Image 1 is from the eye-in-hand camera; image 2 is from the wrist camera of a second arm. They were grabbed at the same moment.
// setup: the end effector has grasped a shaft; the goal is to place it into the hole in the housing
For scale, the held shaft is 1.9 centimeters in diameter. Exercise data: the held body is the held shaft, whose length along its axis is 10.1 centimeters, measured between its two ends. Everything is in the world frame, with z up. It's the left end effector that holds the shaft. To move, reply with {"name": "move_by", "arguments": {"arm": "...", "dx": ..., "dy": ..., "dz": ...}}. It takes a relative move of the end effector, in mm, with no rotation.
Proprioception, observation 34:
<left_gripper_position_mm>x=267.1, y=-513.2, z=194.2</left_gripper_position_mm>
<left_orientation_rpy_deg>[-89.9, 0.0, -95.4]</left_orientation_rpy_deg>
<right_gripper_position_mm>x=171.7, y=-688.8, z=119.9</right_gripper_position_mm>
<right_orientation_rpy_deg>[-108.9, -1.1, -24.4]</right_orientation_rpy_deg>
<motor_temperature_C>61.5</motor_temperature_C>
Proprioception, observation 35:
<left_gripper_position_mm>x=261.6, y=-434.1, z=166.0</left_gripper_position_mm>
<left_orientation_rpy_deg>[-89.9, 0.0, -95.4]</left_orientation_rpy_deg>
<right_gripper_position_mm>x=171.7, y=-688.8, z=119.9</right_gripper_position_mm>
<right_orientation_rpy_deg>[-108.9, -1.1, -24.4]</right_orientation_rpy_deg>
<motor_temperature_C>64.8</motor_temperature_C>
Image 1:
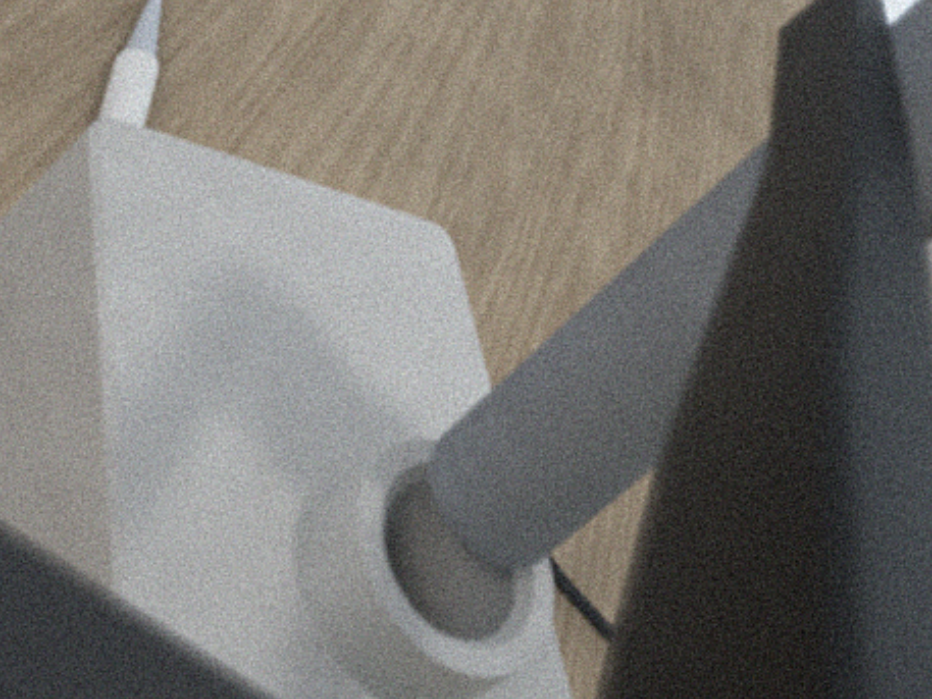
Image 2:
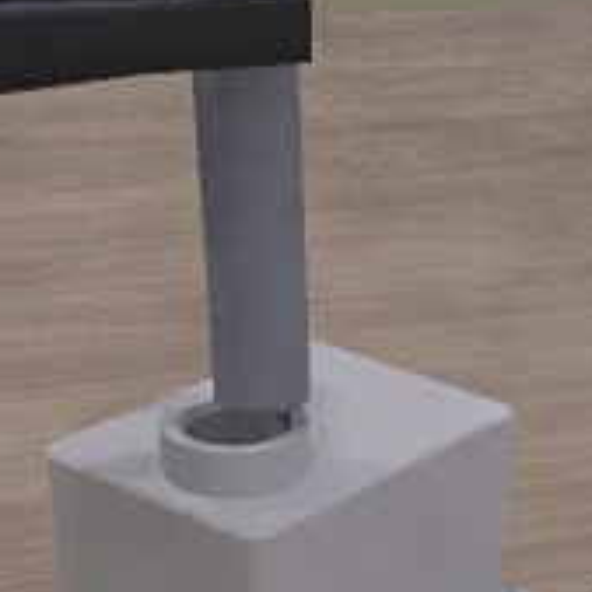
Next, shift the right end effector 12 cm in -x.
{"name": "move_by", "arguments": {"arm": "right", "dx": -120.0, "dy": 0.0, "dz": 0.0}}
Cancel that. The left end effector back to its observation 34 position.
{"name": "move_by", "arguments": {"arm": "left", "dx": 5.5, "dy": -79.1, "dz": 28.2}}
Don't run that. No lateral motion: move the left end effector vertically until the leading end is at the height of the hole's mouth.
{"name": "move_by", "arguments": {"arm": "left", "dx": 0.0, "dy": 0.0, "dz": -3.0}}
